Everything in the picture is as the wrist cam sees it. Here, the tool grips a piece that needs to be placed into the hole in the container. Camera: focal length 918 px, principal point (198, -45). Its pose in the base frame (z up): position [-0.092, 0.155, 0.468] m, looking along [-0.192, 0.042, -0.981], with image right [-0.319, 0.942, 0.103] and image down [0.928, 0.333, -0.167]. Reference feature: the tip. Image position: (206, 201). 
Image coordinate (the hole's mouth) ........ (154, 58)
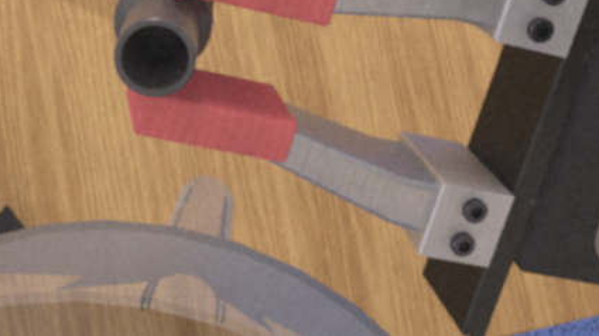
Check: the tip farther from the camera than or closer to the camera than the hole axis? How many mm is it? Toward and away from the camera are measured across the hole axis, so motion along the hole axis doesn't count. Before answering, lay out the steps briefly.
Tip at (206, 201), hole at (154, 58)
Gap along the axis ≈ 30.0 mm
Pushed straight in, it lands at (208, 127)
Its miss has a component of 62.4 px farther from the camera
Scale that way ≈ 5.21 px/mm
Offset = 62.4 / 5.21 = 12.0 mm
So: Farther, 12.0 mm

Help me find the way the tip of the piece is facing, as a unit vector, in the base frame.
[-0.40, 0.08, -0.91]

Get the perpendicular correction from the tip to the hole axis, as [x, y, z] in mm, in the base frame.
[-8.5, -13.6, 3.4]

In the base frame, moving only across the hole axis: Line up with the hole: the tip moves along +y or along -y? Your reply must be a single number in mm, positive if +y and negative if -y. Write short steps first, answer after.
Move right ≈ -11.2 mm, along [-0.21, 0.98, 0.08]
Move farther from the camera ≈ -12.0 mm, along [0.91, 0.22, -0.36]
y: -11.2 × 0.98 + -12.0 × 0.22 = -13.6 mm
So: -13.6

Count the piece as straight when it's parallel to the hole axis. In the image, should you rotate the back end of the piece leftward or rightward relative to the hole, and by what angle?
Rightward, 5°

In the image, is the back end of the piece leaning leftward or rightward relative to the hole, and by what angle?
Leftward, 5°

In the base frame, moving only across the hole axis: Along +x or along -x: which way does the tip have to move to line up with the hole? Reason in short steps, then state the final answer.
Move right ≈ -11.2 mm, along [-0.21, 0.98, 0.08]
Move farther from the camera ≈ -12.0 mm, along [0.91, 0.22, -0.36]
x: -11.2 × -0.21 + -12.0 × 0.91 = -8.6 mm
So: -x

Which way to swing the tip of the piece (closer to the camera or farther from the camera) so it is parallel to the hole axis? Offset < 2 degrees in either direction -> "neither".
neither
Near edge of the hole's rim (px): (158, 25)
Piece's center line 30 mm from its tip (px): (181, 315)
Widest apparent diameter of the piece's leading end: 55 px
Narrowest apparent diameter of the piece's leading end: 50 px
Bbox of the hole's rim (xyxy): [120, 25, 188, 90]
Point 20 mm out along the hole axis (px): (146, 95)
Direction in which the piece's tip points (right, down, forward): [0.11, -0.19, 0.98]
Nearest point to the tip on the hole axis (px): (140, 118)
